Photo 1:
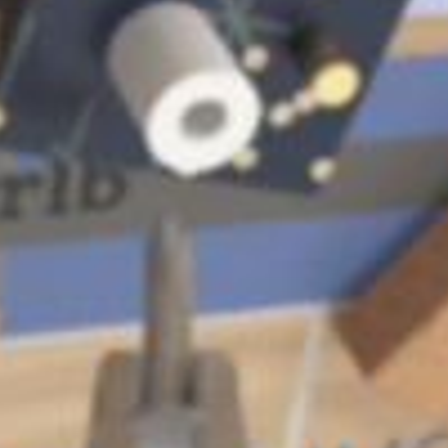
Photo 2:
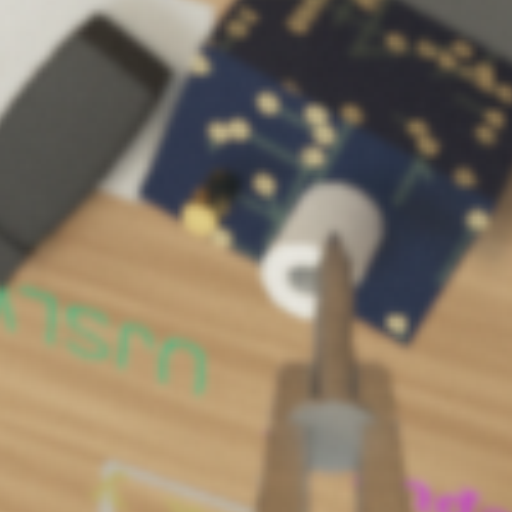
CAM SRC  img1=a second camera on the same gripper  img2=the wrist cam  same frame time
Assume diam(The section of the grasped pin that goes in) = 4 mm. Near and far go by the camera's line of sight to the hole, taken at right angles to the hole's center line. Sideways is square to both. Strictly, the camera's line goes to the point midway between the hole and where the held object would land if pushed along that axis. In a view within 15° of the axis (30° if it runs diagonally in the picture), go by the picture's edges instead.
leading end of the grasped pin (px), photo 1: [167, 206]
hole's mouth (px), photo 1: [203, 121]
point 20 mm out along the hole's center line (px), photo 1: [289, 263]
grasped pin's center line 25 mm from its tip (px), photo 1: [166, 404]
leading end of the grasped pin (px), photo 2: [334, 231]
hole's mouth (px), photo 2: [305, 281]
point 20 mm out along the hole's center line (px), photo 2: [236, 403]
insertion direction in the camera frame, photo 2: [0.32, -0.58, 0.75]
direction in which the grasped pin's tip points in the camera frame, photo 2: [-0.01, -0.62, 0.79]
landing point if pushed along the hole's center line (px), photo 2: [335, 229]
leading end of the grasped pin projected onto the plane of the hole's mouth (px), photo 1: [166, 203]

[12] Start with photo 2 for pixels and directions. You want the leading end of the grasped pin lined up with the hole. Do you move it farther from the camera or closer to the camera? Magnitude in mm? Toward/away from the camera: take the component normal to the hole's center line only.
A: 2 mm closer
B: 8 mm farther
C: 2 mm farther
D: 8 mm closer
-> B

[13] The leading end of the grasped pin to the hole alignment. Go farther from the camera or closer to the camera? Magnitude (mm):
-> farther, 8 mm

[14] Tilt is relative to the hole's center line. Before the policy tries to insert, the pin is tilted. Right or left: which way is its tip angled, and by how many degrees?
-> Left, 17 degrees

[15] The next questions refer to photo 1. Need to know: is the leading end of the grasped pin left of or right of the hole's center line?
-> left

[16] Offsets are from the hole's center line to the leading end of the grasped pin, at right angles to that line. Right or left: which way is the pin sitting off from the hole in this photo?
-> left

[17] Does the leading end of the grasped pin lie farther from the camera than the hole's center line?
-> yes

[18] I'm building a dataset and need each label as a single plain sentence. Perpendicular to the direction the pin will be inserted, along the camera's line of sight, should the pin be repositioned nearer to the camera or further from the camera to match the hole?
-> It should be repositioned nearer to the camera.
